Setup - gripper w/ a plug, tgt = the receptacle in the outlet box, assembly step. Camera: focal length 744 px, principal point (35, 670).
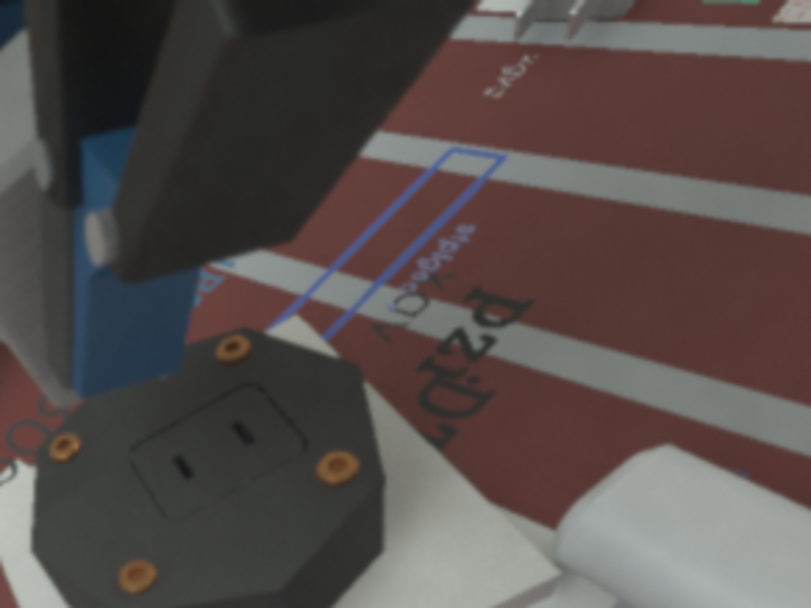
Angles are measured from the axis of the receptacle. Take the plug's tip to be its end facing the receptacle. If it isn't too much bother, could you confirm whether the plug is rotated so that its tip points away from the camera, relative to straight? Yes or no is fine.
Yes

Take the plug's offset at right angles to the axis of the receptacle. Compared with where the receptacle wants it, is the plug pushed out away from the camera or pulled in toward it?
Pushed out

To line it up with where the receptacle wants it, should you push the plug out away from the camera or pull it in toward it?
Pull in

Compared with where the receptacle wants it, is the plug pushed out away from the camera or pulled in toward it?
Pushed out

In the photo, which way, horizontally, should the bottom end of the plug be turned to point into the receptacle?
Left

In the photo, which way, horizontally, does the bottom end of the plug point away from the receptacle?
Right

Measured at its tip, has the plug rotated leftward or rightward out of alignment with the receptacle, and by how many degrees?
Rightward, 4°

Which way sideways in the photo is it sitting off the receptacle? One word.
left
